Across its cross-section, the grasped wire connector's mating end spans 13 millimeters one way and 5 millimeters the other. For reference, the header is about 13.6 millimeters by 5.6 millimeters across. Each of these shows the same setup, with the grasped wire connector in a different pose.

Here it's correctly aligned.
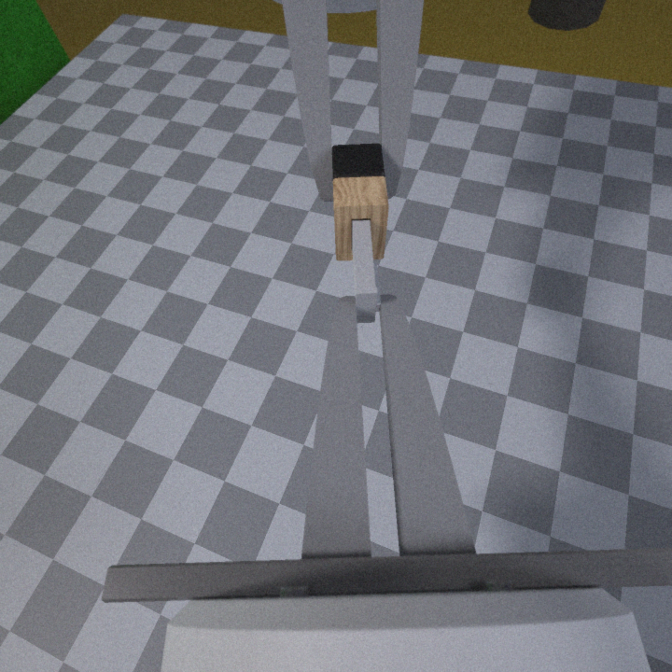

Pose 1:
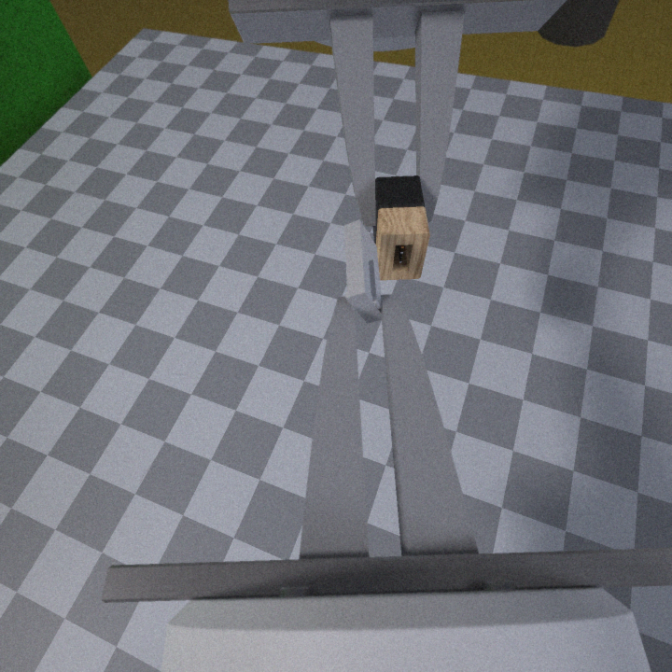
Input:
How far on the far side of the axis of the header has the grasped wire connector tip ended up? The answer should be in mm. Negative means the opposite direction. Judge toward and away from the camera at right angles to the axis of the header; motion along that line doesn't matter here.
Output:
-17.8

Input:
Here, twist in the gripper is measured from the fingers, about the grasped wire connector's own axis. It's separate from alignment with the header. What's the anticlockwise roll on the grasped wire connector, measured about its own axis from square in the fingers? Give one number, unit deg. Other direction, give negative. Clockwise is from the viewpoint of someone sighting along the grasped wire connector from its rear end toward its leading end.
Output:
25

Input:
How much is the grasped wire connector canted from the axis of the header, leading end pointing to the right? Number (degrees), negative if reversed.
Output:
0
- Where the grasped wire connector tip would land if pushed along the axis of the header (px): (360, 226)
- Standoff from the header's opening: 3.7 mm

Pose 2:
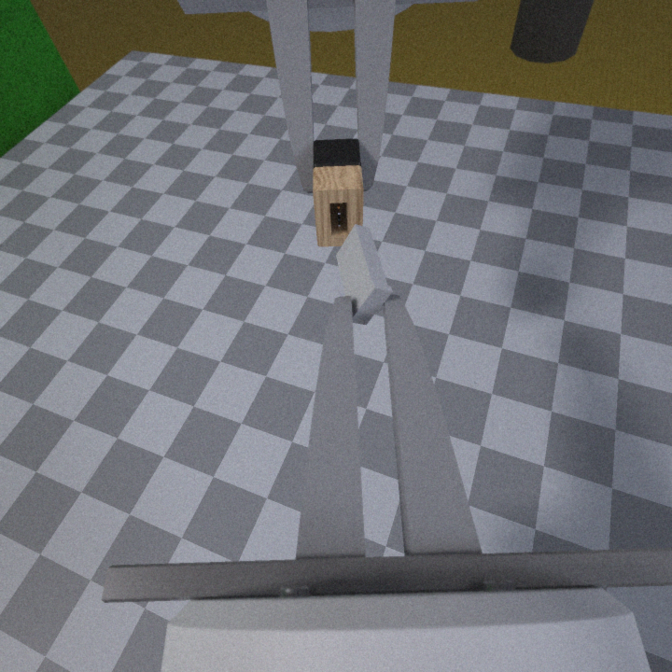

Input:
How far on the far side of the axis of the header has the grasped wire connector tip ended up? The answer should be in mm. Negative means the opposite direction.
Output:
-1.7

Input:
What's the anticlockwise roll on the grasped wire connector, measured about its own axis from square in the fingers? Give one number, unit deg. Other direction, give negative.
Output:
-28

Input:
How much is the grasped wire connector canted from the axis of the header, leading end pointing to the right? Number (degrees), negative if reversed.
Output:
-8
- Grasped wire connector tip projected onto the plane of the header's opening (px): (350, 214)
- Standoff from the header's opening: 12.1 mm

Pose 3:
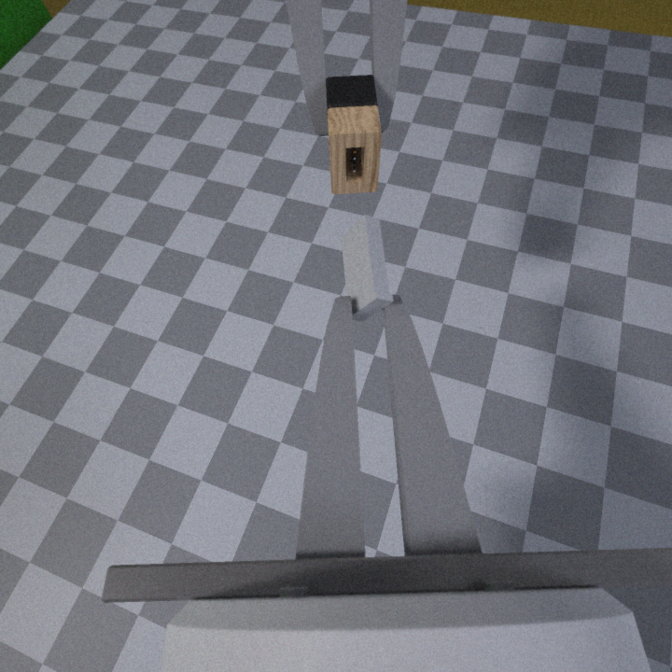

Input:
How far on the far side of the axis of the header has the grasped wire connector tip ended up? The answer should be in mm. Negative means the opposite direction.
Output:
2.2

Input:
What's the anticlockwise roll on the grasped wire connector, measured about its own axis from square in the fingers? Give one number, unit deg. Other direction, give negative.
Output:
-32

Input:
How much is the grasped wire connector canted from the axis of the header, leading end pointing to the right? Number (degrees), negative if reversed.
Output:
-2
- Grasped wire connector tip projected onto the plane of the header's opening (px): (354, 171)
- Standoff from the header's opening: 23.2 mm

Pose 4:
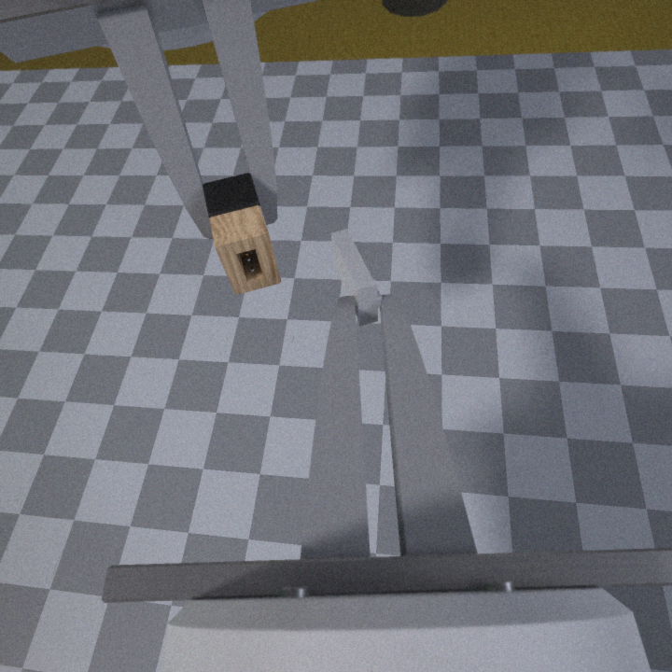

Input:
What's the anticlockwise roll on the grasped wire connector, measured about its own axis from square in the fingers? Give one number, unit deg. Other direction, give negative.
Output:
3
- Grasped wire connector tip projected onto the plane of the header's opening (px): (339, 244)
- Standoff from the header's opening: 1.3 mm

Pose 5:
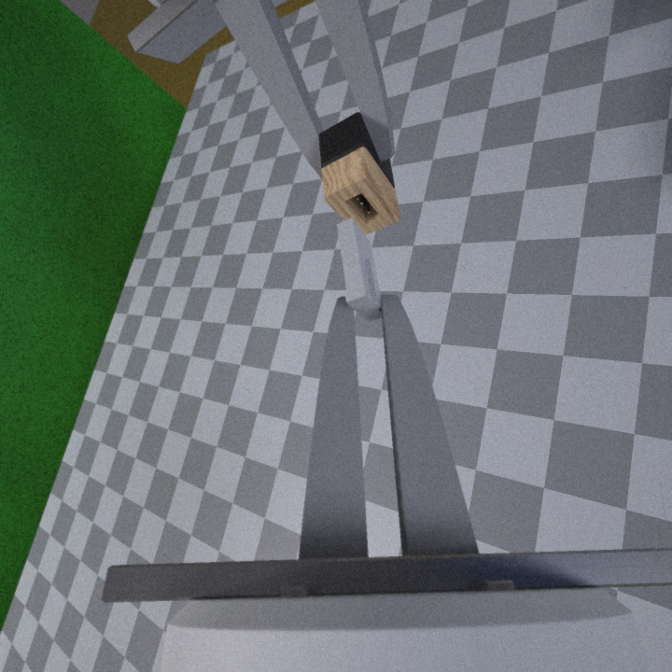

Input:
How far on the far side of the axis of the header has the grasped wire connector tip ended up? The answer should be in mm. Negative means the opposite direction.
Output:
-2.2

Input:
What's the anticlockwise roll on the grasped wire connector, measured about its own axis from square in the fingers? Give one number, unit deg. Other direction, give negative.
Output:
26

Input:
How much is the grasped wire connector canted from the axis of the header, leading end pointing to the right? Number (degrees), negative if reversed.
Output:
-2
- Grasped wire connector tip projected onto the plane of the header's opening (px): (350, 206)
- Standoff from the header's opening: 9.7 mm

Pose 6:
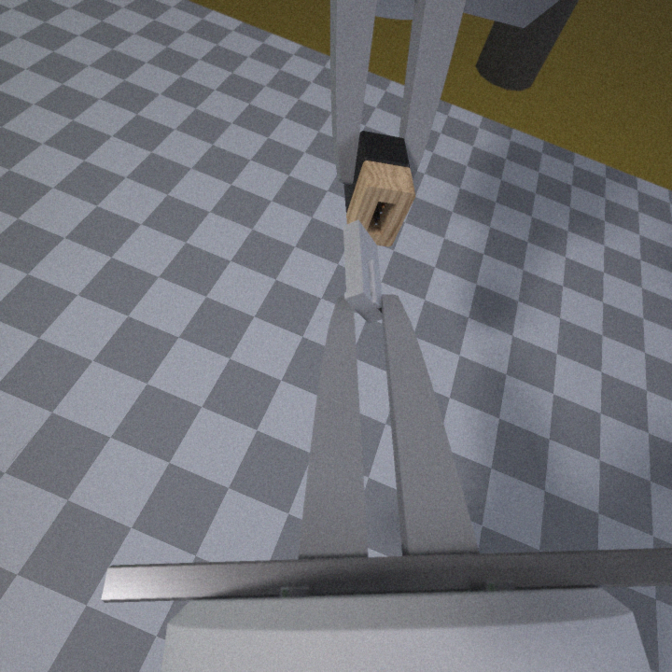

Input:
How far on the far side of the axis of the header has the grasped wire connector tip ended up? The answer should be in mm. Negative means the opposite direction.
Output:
-3.4

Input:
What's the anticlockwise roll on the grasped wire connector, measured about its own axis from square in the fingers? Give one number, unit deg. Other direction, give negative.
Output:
28

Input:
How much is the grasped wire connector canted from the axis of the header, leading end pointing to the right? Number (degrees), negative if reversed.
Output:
1
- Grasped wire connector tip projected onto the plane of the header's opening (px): (358, 214)
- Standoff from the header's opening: 9.0 mm

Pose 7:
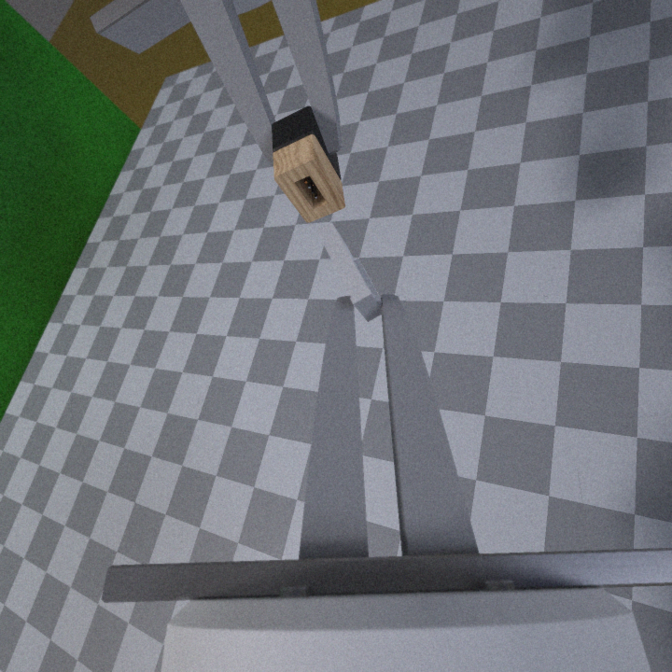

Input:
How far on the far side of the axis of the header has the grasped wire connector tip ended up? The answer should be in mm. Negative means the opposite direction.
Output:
-4.5

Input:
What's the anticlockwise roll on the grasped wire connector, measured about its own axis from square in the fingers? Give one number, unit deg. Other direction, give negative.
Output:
19

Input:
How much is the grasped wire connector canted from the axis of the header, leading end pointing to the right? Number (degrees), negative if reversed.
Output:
-17
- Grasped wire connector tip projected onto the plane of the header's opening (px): (324, 181)
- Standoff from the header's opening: 24.1 mm
